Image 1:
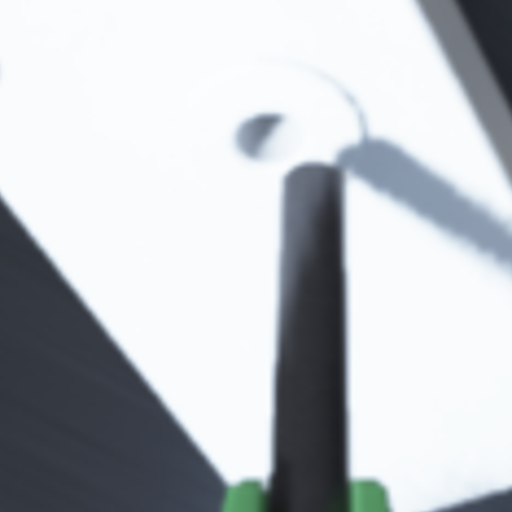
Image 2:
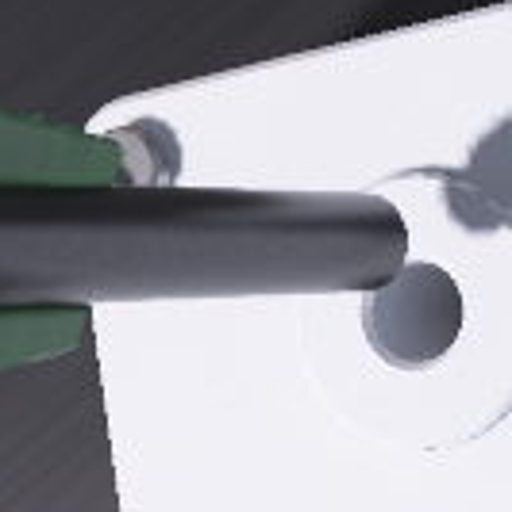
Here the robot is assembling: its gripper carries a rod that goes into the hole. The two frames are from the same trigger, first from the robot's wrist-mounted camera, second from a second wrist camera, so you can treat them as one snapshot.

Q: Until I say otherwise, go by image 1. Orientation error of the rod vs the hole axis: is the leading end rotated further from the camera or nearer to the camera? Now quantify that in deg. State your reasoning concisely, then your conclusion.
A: Leading end at [313, 184]
30 mm back along its center line: [310, 458]
If it were straight, that would be at [316, 440]
The difference has a component of 18.4 px further from the camera
At about 8.45 px/mm, that's 18.4 / 8.45 = 2.2 mm
Its back end leans asin(2.2 / 30) = 4° that way, so its leading end points nearer to the camera
So: 4 degrees nearer

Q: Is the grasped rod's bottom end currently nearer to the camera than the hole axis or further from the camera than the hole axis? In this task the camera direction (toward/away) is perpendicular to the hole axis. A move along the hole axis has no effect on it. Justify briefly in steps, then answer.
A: Image 1: leading end at [313, 184], hole at [270, 142]
Image 2: leading end at [362, 242], hole at [413, 311]
Let g be the gap along the axis, d the offset away from image 1's camera, and s the offset to the right in image 1
s ≈ 4.3 mm
In image 1 it looks 3.9 mm out along the axis: 0.63 g + 0.77 d - 0.02 s = 3.9
In image 2 it looks 3.4 mm out along the axis: 0.47 g - 0.85 d - 0.23 s = 3.4
Solving: g = 7.5 mm, d = -1.0 mm
So: Nearer
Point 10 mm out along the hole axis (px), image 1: [268, 209]
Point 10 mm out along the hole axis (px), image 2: [340, 309]
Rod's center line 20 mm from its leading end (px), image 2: [217, 242]
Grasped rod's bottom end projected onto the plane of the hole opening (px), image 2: [416, 245]
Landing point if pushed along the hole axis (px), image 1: [313, 134]

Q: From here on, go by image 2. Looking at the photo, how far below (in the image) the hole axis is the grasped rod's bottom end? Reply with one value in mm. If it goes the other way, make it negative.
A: -4.4
